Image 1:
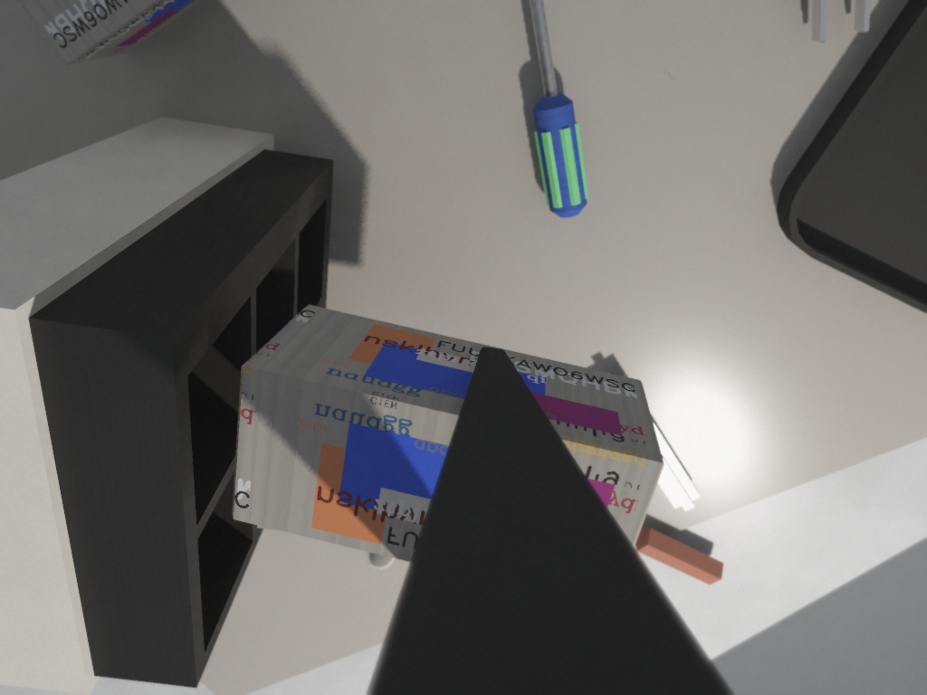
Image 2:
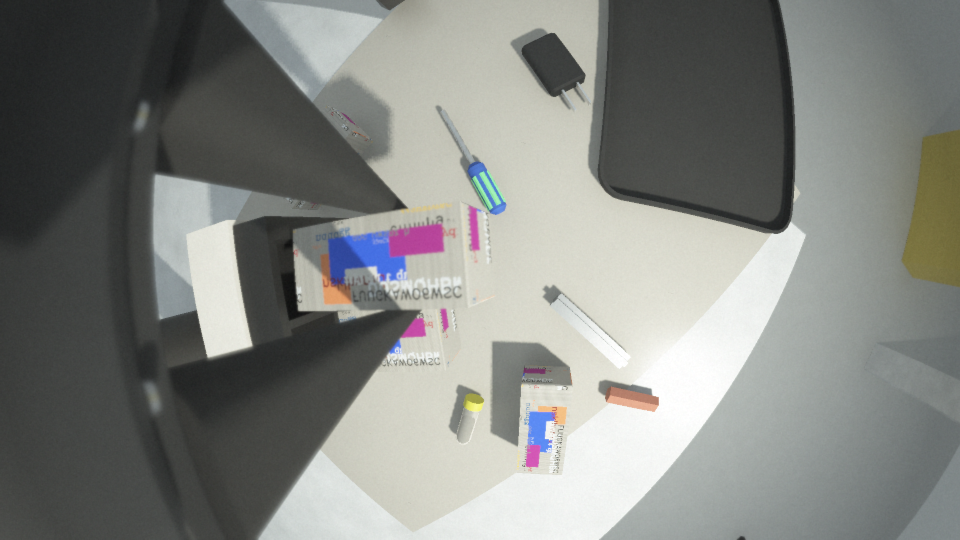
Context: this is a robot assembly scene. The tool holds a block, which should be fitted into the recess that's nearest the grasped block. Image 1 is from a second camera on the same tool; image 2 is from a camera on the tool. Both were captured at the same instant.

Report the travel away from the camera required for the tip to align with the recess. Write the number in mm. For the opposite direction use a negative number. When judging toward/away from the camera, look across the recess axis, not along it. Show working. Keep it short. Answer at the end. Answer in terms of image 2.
Image 2: tip at [320, 269], recess at [305, 275]
Image 1: tip at [270, 404], recess at [225, 404]
Let g be the gap along the axis, d the offset away from image 2's camera, and s the offset downward in image 2
s ≈ -2.1 mm
In image 2 it looks 7.4 mm out along the axis: 0.78 g + 0.63 d = 7.4
In image 1 it looks -1.4 mm across the axis (down is positive): -0.56 d + 0.83 s = -1.4
Solving: g = 10.0 mm, d = -0.6 mm
Answer: 0.6
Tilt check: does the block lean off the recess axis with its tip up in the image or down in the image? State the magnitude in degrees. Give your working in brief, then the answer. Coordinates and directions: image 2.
Tip at [320, 269]
50 mm back along its center line: [412, 260]
If it were straight, that would be at [417, 255]
The difference has a component of 4.5 px down in the image
At about 2.47 px/mm, that's 4.5 / 2.47 = 1.8 mm
Its rear end leans asin(1.8 / 50) = 2° that way, so its tip points up in the image
Answer: Up, 2 degrees
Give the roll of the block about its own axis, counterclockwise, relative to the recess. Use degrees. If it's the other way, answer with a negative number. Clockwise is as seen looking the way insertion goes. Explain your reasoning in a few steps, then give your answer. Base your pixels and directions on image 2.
Across its tip, its midline runs from [318, 233] to [323, 304]
Matched to the recess, that would run from [316, 233] to [325, 304]
So it's rolled about 5° clockwise
Answer: -5
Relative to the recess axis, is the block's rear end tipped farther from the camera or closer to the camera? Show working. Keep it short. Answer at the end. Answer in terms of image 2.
Tip at [320, 269]
50 mm back along its center line: [412, 260]
If it were straight, that would be at [417, 255]
The difference has a component of 4.9 px closer to the camera
At about 0.88 px/mm, that's 4.9 / 0.88 = 5.6 mm
Its rear end leans asin(5.6 / 50) = 6° that way, so its tip points farther from the camera
Answer: Closer
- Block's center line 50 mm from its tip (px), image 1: [497, 457]
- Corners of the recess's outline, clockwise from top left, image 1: [250, 295], [251, 425], [196, 526], [187, 376]
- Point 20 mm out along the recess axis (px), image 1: [317, 417]
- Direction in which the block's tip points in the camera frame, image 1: [-0.97, -0.22, 0.04]
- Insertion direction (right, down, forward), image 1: [-0.99, -0.14, -0.05]
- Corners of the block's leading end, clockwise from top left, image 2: [292, 231], [340, 234], [345, 301], [298, 309]
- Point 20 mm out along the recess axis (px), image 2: [338, 271]
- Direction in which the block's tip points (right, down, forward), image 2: [-0.95, 0.07, 0.31]
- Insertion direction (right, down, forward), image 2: [-0.97, 0.11, 0.21]
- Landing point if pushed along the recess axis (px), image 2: [304, 271]
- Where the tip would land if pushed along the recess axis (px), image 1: [223, 398]
